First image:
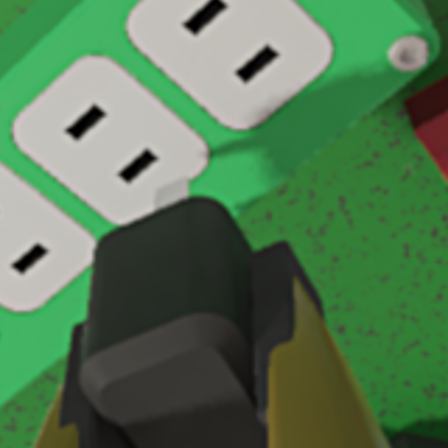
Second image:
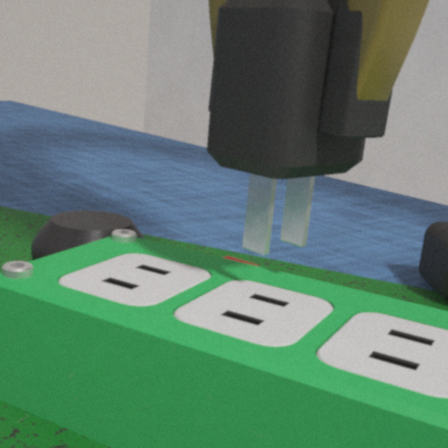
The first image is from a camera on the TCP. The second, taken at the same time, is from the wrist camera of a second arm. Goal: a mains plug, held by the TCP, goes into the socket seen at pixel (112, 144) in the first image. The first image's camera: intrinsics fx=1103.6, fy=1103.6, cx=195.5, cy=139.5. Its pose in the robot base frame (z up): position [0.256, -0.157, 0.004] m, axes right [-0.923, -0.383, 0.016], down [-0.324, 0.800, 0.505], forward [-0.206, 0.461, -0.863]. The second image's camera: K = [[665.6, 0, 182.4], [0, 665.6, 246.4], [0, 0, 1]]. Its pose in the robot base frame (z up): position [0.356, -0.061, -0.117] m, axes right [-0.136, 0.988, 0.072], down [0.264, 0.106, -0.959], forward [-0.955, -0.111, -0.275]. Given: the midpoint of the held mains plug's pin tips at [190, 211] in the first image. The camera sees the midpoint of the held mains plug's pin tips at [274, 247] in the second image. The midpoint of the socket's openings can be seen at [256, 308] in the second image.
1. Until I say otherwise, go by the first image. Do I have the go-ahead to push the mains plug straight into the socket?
Not yet. Twist the mains plug 17° counterclockwise, as seen from its tail end. Move the mains plug 14 mm left and 8 mm toward the camera. Then push it straight in.
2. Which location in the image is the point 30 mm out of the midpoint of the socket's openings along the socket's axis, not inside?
[102, 243]
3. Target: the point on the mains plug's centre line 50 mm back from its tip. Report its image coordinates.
[194, 417]
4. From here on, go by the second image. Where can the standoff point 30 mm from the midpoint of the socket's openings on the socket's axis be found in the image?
[272, 160]
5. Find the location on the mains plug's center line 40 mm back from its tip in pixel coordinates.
[296, 59]
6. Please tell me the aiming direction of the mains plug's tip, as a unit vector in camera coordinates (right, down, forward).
[-0.07, 0.96, 0.28]
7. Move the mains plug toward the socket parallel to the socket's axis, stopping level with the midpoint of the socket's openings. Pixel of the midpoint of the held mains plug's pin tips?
[270, 284]
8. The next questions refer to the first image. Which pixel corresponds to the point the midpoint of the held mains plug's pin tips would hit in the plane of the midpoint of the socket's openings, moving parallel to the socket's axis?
[189, 184]
